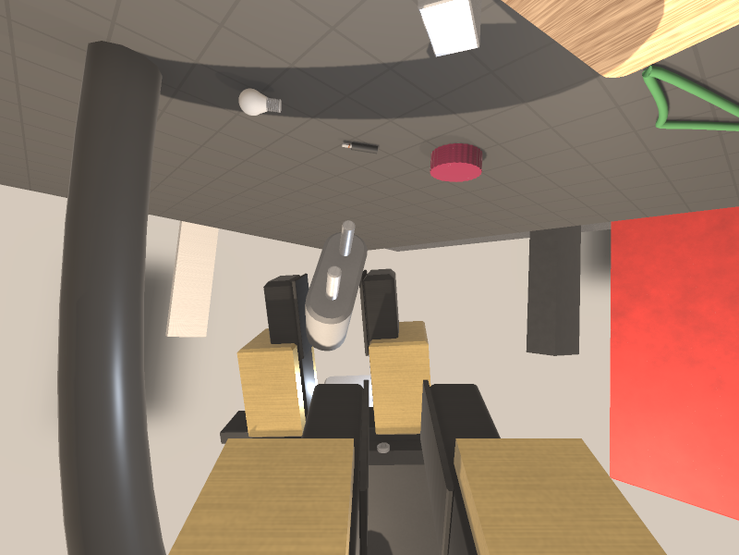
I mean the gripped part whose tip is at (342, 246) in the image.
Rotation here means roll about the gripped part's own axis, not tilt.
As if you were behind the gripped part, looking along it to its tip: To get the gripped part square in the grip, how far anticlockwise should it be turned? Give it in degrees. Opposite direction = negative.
-12
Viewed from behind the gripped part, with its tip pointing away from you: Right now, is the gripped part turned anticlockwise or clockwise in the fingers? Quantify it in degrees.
Anticlockwise, 12°
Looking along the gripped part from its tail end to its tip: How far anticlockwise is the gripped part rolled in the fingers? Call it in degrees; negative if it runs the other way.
+12
